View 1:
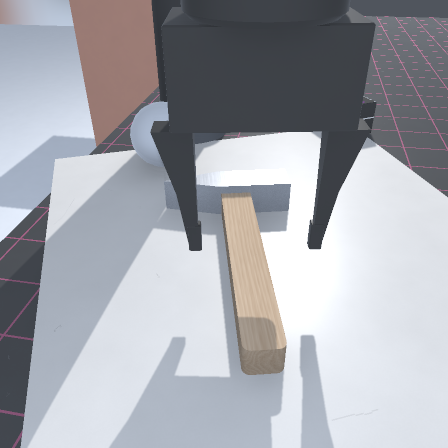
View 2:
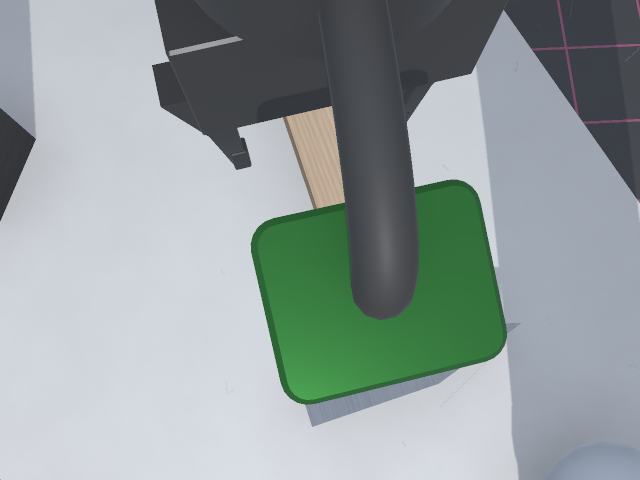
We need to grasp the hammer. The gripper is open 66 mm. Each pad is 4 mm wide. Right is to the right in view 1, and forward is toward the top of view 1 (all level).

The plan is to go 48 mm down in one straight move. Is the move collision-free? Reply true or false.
false
